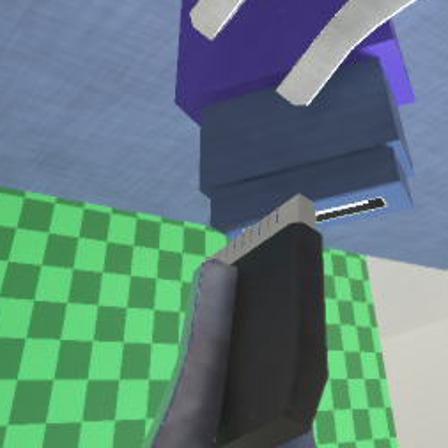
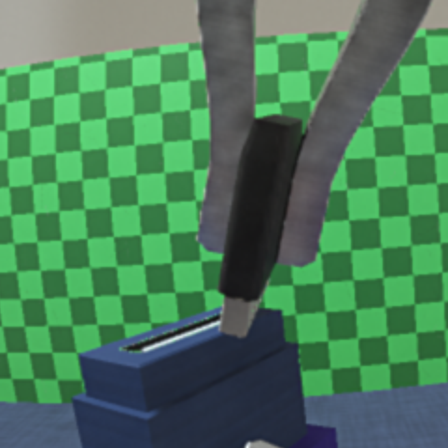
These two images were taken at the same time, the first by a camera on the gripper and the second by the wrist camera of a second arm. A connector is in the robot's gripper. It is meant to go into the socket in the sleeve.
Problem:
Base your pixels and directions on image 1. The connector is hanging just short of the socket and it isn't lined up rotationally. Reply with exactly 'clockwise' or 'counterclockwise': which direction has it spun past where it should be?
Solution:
counterclockwise
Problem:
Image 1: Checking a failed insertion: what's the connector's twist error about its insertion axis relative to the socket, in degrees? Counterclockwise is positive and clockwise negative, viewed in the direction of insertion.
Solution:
26°
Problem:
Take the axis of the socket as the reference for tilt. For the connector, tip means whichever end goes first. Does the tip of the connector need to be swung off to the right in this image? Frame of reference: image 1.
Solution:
No.
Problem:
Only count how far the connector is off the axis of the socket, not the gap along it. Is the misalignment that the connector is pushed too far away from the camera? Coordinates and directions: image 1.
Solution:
No
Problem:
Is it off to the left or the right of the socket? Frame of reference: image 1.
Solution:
left
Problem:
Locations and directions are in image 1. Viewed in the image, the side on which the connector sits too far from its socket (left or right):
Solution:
Left
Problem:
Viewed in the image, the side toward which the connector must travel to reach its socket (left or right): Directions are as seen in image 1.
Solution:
Right
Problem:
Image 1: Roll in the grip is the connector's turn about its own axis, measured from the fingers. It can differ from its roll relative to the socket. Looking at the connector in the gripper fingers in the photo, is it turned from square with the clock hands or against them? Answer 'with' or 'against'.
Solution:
with
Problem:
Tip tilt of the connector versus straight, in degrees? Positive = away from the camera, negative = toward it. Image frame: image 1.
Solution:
+17°
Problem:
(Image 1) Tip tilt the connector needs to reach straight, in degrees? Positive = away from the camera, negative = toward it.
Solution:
-17°
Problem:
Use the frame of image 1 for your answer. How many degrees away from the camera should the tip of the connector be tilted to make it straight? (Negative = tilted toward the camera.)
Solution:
-17°
